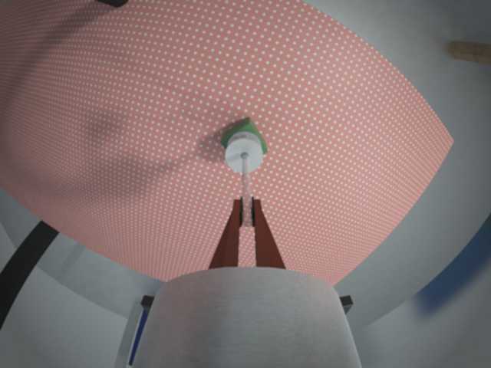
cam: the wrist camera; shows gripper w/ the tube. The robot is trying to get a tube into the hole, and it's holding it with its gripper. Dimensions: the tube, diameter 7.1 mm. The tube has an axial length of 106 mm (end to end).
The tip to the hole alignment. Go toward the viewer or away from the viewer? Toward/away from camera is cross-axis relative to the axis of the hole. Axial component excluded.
Away
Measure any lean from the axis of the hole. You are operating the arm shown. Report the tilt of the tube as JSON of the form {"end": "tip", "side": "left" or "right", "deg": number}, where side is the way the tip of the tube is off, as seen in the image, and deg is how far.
{"end": "tip", "side": "left", "deg": 2}
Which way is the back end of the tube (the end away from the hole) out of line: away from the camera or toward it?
Away from the camera
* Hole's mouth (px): (244, 155)
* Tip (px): (245, 157)
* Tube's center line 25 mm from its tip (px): (245, 168)
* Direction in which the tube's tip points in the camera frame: [-0.02, -0.56, 0.83]
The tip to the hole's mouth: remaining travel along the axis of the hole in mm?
Unclear from this far: about 2 to 26 mm. A closer look would settle it.
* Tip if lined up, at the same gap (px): (244, 159)
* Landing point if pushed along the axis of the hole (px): (245, 153)
